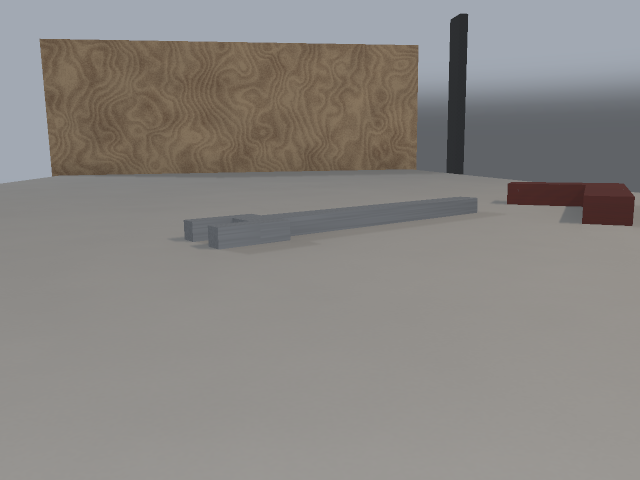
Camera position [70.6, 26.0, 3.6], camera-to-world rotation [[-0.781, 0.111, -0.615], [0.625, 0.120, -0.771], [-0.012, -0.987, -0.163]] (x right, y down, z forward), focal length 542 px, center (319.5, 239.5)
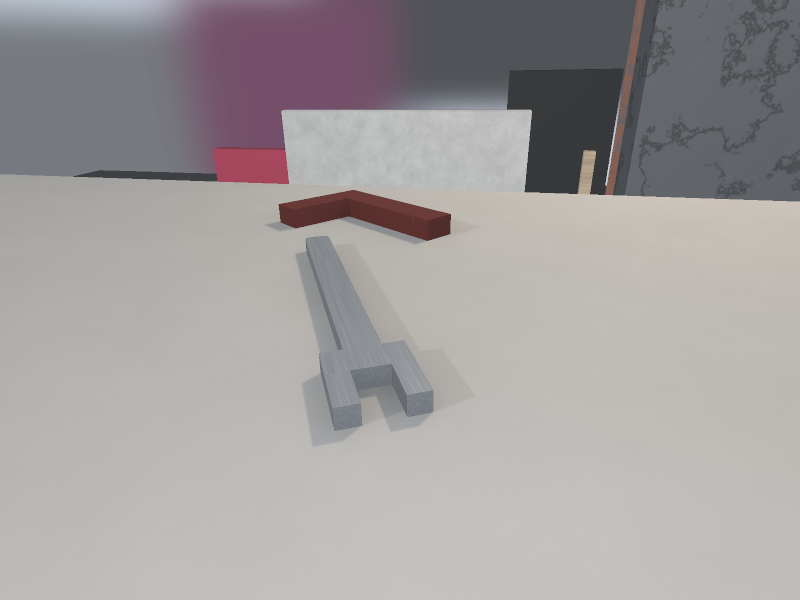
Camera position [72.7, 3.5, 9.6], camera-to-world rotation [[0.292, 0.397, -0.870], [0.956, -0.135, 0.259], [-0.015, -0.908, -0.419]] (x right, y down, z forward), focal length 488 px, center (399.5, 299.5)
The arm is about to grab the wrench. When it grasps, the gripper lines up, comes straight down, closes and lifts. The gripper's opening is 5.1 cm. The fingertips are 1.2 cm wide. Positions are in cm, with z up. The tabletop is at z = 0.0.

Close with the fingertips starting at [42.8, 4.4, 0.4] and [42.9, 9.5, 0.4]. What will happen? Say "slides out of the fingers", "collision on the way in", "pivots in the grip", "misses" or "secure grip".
misses
